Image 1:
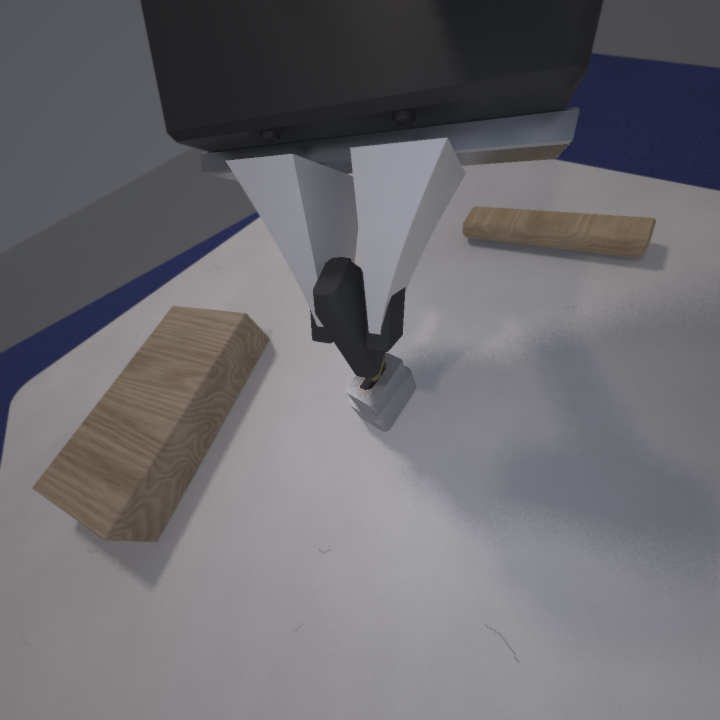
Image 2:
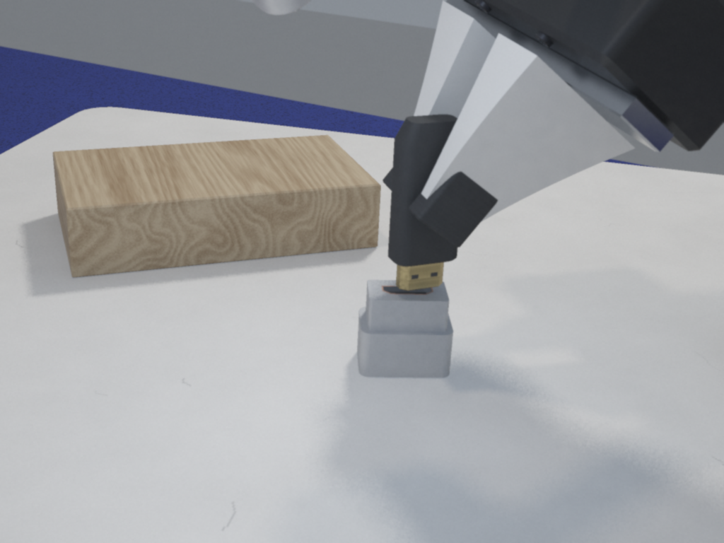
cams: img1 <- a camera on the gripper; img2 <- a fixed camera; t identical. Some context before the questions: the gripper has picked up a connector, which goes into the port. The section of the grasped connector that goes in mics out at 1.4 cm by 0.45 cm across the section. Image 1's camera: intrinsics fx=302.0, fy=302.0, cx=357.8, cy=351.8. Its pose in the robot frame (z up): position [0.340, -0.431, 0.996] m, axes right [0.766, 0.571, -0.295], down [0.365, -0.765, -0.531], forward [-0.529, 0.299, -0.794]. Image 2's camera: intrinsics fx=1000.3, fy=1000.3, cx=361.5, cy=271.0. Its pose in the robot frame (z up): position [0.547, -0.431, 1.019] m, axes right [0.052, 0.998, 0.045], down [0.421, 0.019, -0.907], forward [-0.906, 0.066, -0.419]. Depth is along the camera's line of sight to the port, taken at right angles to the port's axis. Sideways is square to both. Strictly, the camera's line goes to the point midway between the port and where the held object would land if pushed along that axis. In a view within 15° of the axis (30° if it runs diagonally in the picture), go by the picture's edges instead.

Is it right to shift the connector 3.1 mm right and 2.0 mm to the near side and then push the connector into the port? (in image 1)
Not yet. That move goes the wrong way. Roll the connector 18° clockwise, as seen from its back end. Shift the connector 3.1 mm left and 2.0 mm to the near side. Then push it straight in.
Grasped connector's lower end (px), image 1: (377, 366)
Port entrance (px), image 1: (373, 375)
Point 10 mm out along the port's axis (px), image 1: (367, 363)
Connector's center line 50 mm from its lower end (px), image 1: (331, 277)
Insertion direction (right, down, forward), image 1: [0.30, 0.53, 0.79]
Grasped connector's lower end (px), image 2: (420, 285)
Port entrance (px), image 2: (407, 290)
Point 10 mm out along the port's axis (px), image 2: (409, 259)
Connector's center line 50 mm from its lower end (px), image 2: (432, 120)
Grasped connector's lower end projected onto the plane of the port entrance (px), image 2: (420, 290)
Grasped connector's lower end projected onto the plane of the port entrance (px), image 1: (378, 368)
